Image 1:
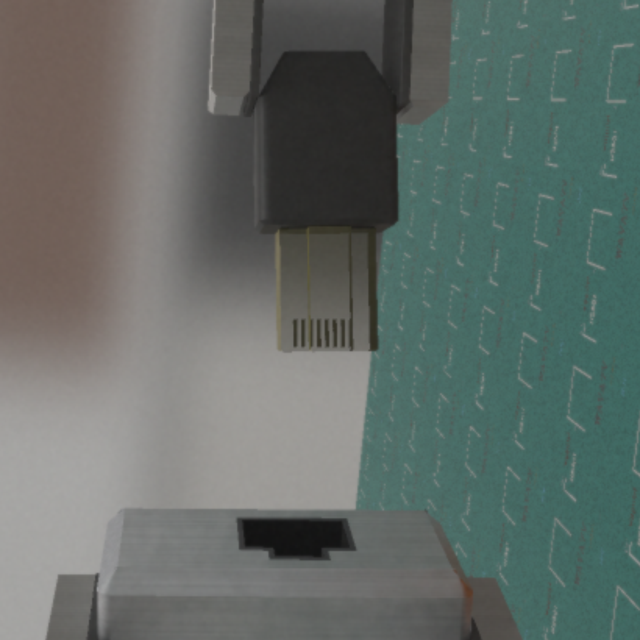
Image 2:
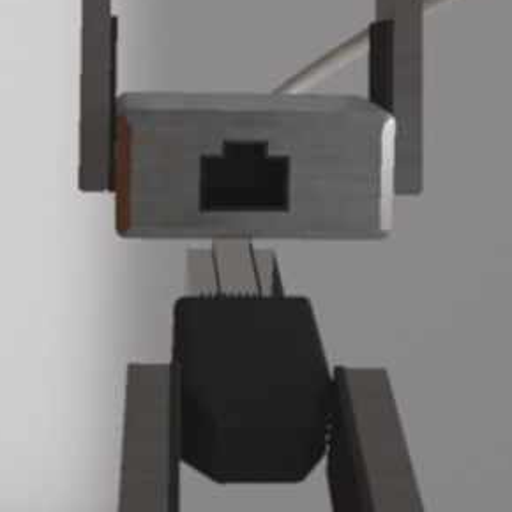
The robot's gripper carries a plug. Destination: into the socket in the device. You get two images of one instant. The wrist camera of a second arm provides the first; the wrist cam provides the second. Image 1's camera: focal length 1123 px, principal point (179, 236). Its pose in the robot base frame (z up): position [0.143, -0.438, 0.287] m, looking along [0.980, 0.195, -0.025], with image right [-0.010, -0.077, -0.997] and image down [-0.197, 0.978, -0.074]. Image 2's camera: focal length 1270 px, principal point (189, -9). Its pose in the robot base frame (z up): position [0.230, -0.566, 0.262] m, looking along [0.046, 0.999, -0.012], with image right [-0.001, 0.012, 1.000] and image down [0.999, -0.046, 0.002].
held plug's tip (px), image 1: (326, 351)
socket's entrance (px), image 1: (294, 533)
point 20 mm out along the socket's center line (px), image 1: (298, 373)
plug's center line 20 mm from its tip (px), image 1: (323, 189)
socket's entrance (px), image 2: (244, 183)
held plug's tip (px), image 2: (228, 269)
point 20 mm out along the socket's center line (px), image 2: (260, 212)
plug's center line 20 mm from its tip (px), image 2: (244, 360)
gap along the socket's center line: 20.4 mm
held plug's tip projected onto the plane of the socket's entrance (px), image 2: (216, 233)
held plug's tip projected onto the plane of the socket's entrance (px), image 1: (321, 506)
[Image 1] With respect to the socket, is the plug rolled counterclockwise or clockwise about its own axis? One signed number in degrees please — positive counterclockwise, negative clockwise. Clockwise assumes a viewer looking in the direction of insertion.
0
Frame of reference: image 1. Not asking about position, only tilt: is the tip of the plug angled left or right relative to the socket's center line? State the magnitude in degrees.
right, 2 degrees
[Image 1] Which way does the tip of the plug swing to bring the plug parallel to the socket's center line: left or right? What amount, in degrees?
left, 2 degrees
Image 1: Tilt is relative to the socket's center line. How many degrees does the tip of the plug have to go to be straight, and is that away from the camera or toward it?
17°, away from the camera
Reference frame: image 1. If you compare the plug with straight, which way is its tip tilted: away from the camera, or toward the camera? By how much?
Toward the camera, 17 degrees
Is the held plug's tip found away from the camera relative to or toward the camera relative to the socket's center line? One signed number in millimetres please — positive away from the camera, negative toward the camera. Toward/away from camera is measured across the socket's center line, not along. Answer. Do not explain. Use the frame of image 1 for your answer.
7.9
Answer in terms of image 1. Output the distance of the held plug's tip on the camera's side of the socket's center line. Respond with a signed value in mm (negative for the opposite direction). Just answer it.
-7.9
